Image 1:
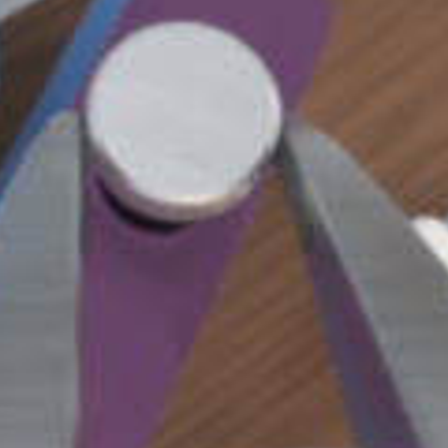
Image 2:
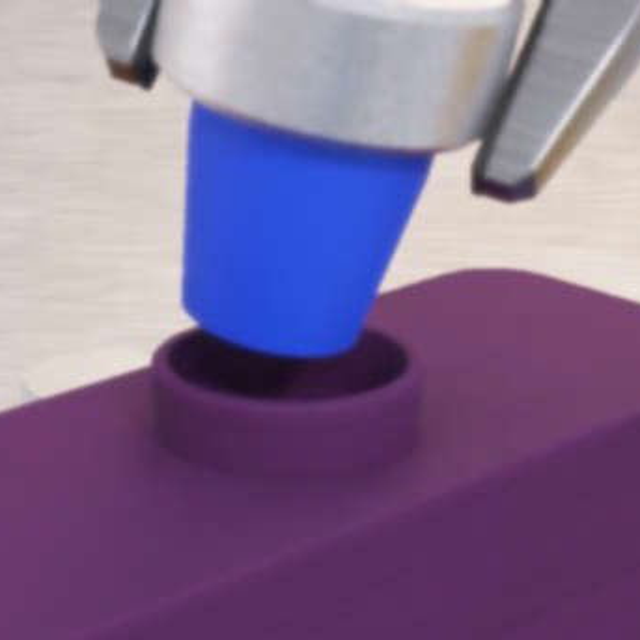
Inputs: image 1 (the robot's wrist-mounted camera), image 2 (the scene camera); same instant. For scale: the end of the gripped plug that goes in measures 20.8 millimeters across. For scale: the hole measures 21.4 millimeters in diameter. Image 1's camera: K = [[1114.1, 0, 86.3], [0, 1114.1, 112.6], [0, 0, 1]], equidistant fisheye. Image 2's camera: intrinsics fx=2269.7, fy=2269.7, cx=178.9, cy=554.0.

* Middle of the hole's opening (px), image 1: (155,176)
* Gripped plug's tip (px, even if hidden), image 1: (169,168)
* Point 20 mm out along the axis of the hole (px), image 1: (187,141)
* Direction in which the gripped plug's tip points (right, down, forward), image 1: [0.00, 0.33, 0.95]
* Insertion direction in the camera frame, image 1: [-0.20, 0.33, 0.92]
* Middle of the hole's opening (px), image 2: (287,357)
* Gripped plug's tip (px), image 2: (269,316)
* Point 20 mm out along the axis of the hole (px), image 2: (292,133)
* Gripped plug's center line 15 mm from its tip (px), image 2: (307,154)
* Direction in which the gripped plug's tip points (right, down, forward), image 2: [-0.19, 0.86, 0.47]
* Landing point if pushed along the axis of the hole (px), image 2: (268,356)
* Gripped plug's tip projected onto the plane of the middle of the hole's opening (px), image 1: (163,174)

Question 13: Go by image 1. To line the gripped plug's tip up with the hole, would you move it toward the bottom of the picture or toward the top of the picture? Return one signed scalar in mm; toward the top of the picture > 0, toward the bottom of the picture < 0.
-0.4

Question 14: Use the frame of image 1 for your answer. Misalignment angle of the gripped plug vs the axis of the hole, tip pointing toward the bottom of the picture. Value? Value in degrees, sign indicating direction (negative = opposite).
-1

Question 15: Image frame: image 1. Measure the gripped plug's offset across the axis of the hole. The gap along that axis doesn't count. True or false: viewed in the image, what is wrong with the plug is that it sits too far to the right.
True

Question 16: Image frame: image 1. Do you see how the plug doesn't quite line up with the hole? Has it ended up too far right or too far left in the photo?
It's ended up too far right.

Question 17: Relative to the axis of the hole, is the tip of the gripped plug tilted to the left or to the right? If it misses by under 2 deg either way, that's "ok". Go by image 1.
Right

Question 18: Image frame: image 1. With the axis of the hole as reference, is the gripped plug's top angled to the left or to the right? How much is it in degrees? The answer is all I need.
Left, 12 deg
